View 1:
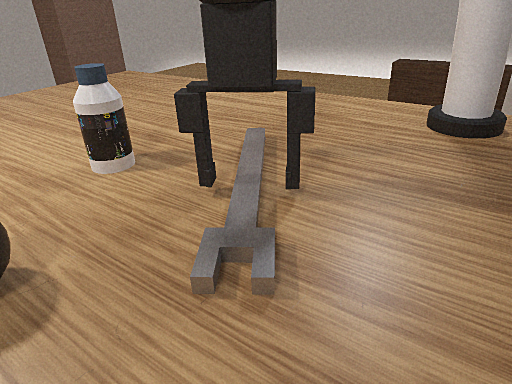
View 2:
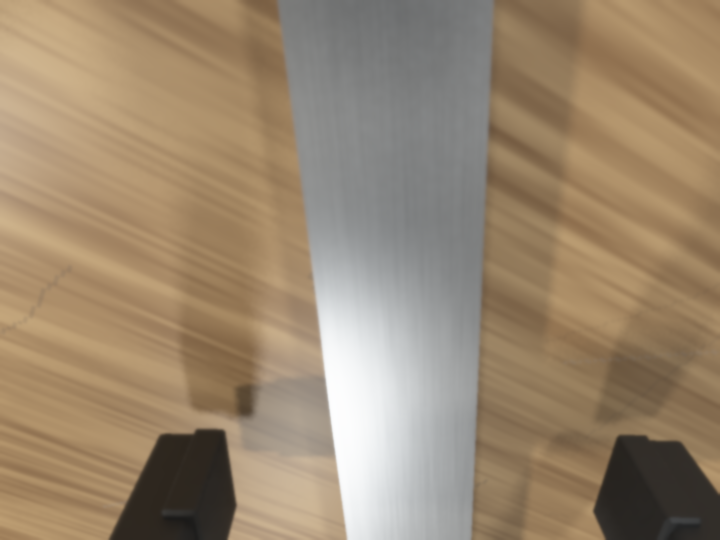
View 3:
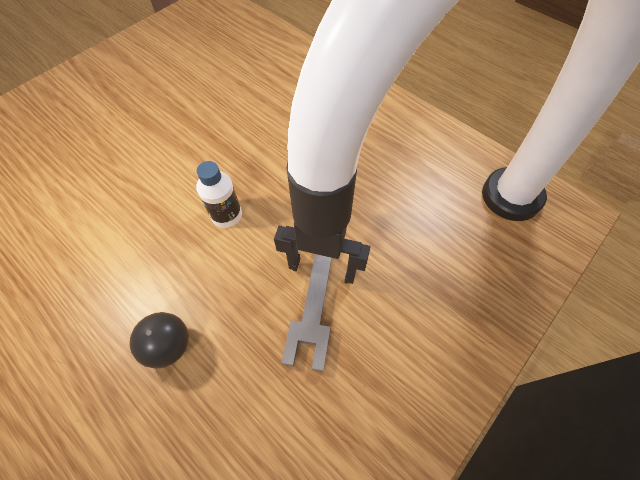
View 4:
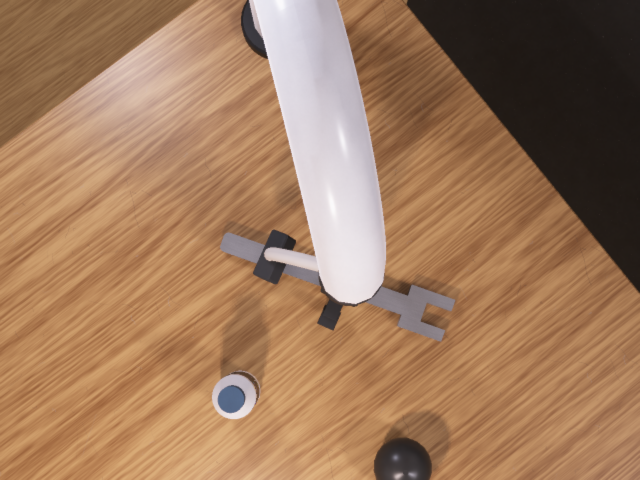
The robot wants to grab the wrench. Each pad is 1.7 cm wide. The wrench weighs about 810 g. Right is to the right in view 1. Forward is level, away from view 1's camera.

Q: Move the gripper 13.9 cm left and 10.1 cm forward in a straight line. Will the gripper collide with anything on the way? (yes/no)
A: yes
